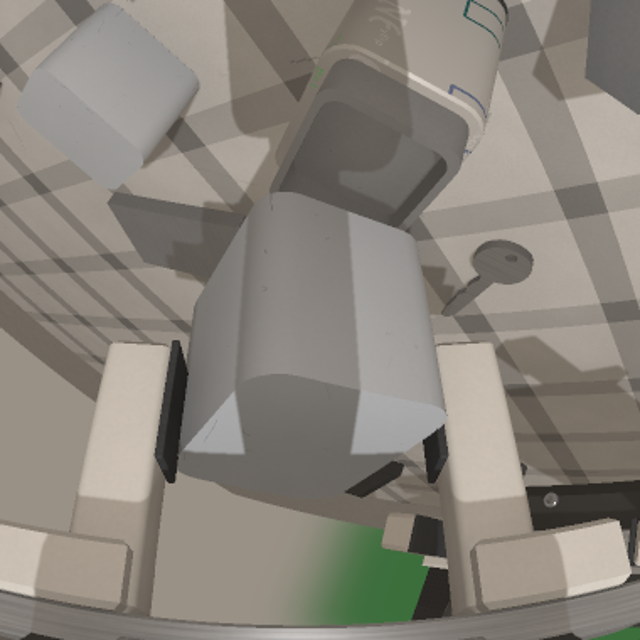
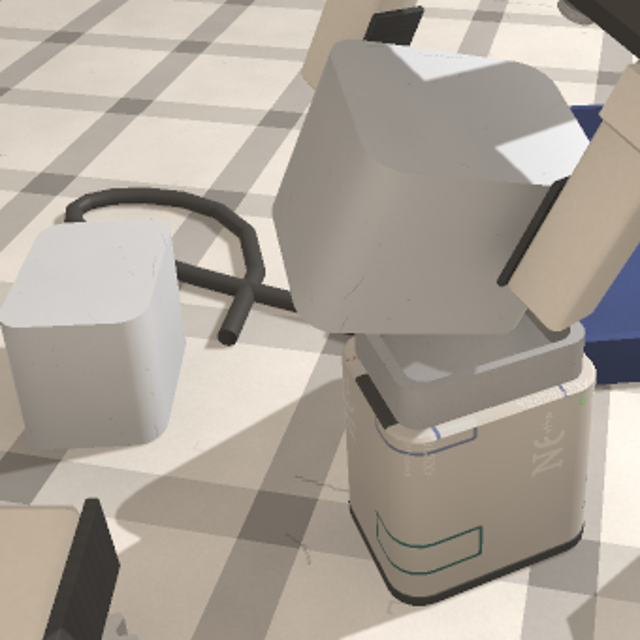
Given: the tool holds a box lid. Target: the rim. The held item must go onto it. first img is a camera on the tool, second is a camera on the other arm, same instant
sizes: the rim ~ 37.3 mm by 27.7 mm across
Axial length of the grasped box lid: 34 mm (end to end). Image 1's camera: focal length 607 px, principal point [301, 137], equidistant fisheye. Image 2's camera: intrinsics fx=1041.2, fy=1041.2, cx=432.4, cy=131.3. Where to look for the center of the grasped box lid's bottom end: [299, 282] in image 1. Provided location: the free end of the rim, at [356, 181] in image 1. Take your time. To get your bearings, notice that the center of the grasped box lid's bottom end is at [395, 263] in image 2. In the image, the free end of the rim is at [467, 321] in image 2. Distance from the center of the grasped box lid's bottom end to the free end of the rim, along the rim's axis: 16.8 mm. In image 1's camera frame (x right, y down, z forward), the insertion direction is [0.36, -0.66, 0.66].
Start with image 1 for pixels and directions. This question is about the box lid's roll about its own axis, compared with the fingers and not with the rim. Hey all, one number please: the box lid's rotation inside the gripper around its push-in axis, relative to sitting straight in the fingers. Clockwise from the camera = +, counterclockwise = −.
26.0°
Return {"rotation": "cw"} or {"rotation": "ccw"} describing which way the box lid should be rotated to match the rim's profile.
{"rotation": "ccw"}
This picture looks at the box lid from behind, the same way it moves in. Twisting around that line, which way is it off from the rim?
Clockwise.
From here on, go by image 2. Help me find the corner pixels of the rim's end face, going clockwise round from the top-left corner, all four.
[347, 305], [519, 258], [593, 337], [405, 396]
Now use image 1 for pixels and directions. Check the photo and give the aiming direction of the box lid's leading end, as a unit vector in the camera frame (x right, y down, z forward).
[0.00, -0.59, 0.80]
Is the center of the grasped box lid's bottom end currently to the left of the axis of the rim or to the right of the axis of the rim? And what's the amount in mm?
Left, 2.0 mm
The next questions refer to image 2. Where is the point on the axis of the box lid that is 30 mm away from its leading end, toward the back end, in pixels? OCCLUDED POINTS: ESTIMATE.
[458, 133]
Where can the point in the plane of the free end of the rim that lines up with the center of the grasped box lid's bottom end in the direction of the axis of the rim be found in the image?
[397, 340]
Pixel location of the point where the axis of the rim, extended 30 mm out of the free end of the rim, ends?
[469, 180]
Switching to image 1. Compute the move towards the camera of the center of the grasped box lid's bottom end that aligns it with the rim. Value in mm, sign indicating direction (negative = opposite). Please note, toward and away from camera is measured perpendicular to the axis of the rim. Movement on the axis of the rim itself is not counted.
14.0
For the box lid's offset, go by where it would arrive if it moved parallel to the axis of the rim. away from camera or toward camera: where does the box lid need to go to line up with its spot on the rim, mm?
toward camera, 14.0 mm
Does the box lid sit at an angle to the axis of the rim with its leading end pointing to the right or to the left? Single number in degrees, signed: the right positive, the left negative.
-18.4
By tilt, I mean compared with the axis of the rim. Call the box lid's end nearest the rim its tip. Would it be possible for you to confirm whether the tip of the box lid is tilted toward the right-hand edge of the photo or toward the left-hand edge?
It is tilted toward the left-hand edge.
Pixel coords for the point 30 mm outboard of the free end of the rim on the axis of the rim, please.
[297, 315]
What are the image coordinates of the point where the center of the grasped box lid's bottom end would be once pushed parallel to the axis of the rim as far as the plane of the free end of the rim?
[329, 216]
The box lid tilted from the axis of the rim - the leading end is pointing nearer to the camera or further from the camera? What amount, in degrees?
Further, 13.5°
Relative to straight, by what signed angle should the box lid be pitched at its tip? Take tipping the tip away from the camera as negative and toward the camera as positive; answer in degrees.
+13.5°
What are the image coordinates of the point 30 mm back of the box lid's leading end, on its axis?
[299, 425]
